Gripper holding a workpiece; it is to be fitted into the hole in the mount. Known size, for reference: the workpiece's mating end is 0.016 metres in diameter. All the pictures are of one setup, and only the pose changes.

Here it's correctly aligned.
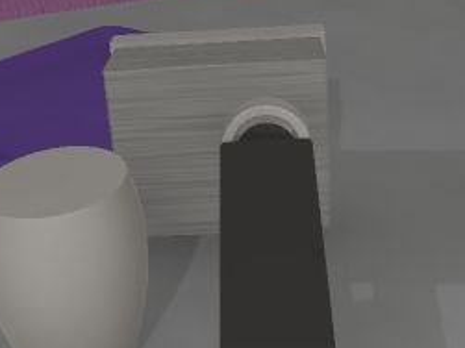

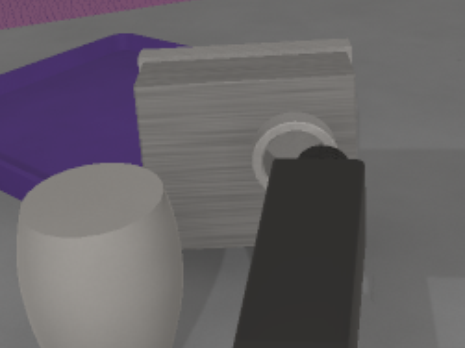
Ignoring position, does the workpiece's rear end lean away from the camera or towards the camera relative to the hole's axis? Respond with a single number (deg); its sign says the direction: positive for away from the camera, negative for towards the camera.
-5.5
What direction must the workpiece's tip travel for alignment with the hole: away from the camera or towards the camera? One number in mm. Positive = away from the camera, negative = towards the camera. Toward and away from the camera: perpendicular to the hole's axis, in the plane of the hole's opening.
-2

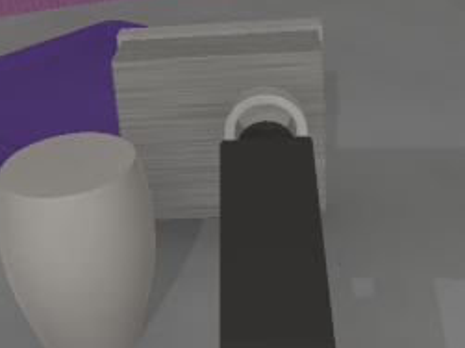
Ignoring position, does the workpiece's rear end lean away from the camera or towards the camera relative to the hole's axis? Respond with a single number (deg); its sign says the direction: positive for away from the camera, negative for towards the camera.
0.0
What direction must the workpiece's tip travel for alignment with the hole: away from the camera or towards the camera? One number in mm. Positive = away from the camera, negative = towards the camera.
2

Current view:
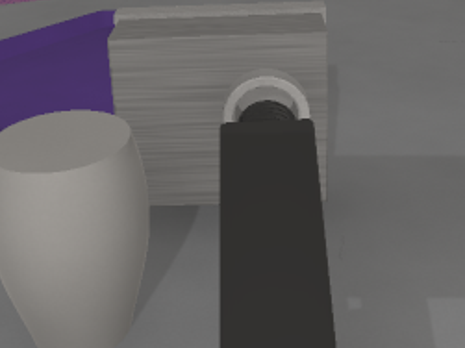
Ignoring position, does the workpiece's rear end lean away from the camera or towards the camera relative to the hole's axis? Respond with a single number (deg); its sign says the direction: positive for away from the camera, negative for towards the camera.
4.3
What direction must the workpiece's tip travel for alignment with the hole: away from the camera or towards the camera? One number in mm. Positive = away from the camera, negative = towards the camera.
1

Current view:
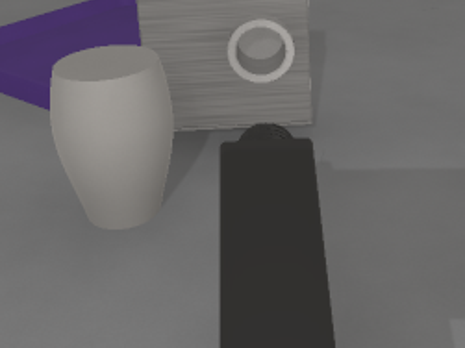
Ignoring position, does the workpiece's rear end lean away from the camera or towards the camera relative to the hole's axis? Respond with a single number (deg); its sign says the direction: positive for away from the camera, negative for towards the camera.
0.0
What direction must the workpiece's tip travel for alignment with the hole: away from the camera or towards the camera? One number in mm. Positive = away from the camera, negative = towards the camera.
-5

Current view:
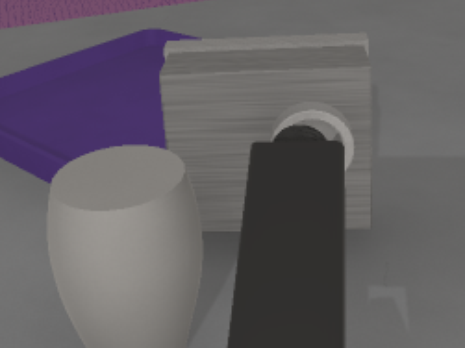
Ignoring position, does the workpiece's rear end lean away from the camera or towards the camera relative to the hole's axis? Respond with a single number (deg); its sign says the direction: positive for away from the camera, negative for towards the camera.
-0.4
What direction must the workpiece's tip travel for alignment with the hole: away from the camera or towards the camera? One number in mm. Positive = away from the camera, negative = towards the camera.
5

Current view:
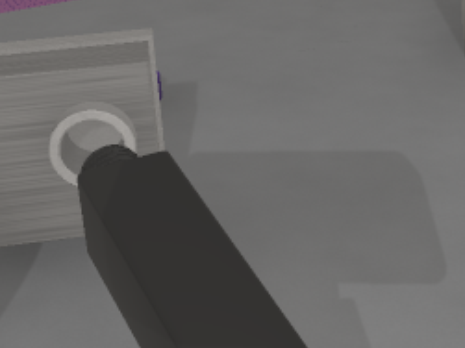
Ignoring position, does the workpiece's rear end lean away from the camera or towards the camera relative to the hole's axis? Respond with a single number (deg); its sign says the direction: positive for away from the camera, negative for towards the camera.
-3.9
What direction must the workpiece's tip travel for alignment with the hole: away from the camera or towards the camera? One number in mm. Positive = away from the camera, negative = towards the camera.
1

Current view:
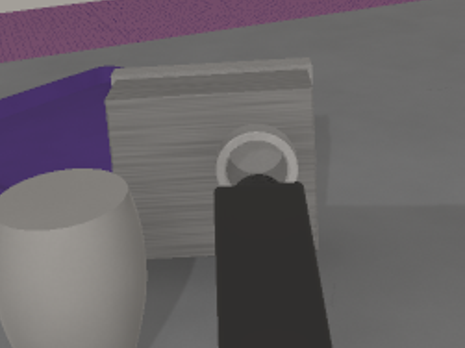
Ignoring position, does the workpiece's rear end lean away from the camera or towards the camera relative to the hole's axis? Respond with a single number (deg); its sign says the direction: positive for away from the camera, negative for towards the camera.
-5.8
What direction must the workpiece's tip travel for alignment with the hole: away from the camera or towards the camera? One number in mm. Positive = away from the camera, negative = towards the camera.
-3
